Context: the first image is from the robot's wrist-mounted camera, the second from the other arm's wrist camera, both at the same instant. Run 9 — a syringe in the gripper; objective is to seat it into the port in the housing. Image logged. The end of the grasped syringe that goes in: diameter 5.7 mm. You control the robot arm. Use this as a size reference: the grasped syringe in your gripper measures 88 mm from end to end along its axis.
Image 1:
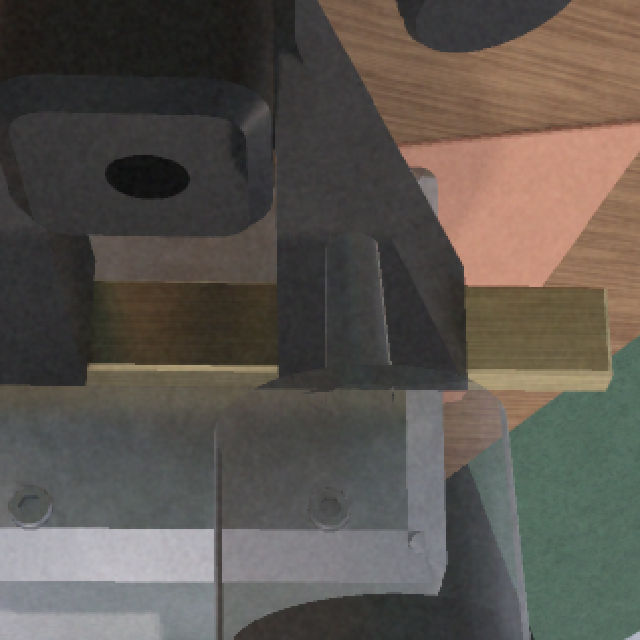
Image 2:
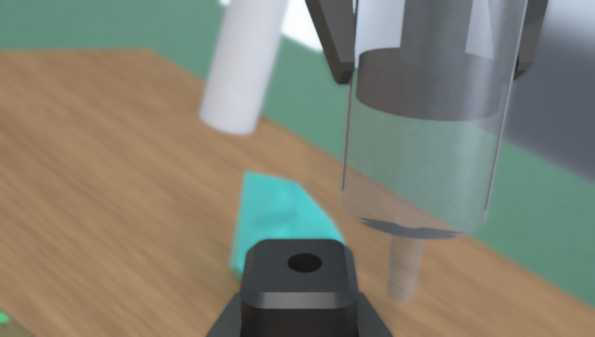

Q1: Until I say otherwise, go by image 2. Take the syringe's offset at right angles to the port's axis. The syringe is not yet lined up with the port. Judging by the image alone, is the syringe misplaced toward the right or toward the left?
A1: Toward the right

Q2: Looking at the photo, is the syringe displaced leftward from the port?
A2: No

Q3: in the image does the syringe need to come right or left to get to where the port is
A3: left

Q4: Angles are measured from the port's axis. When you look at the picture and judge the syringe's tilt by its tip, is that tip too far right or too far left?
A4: The tip is too far left.

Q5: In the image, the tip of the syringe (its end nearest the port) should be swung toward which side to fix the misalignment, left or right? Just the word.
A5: right

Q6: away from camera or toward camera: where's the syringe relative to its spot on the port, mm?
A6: toward camera, 8.3 mm

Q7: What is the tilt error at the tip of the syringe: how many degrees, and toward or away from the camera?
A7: 2.6° toward the camera
